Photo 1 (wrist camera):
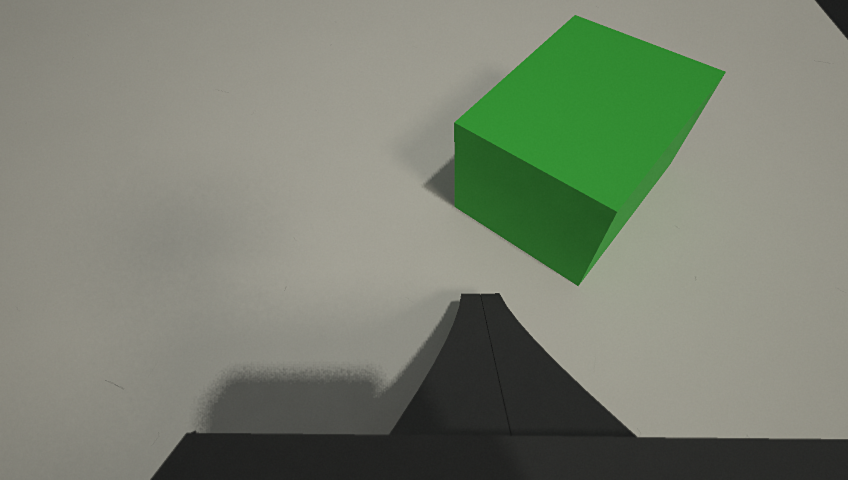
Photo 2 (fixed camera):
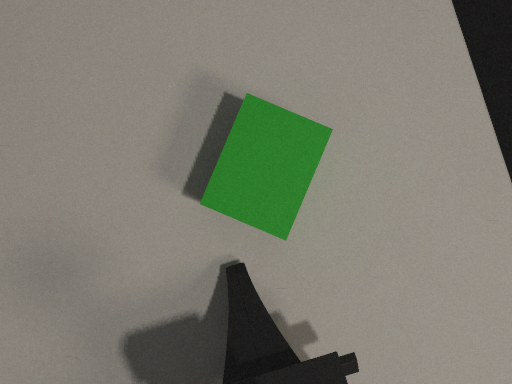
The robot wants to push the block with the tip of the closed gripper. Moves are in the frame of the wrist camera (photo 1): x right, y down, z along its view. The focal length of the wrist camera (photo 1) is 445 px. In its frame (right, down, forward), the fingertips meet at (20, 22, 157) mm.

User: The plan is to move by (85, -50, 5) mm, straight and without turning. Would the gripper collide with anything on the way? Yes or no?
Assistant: Yes
